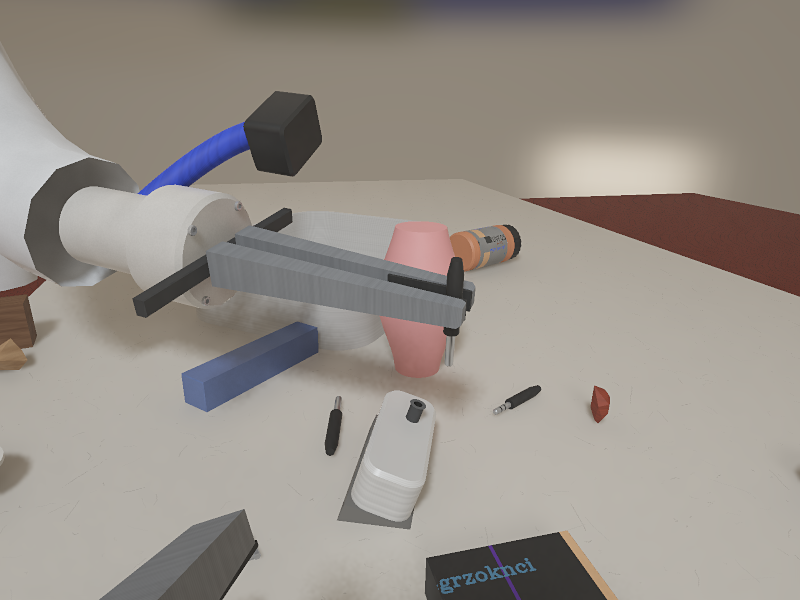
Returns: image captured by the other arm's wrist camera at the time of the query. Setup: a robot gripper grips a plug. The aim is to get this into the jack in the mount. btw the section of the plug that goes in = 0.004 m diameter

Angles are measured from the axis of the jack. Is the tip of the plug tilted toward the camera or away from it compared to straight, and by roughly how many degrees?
Away from the camera, 12°

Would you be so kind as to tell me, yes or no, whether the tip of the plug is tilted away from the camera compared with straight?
Yes

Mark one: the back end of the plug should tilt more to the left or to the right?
right

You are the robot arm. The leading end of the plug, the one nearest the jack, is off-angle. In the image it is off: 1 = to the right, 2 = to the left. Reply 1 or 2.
1

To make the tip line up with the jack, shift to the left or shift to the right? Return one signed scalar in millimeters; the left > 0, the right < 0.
6.3

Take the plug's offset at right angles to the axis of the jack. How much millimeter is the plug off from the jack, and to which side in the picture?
6.3 mm to the right

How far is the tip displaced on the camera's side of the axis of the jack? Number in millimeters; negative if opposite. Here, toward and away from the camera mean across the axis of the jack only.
7.3

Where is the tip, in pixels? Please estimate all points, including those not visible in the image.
(448, 364)

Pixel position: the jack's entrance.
(418, 404)

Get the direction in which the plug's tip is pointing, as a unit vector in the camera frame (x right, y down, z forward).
[-0.02, 0.86, 0.51]

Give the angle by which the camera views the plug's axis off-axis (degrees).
53

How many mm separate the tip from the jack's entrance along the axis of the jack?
29.9 mm

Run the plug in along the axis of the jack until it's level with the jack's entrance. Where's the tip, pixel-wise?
(427, 416)
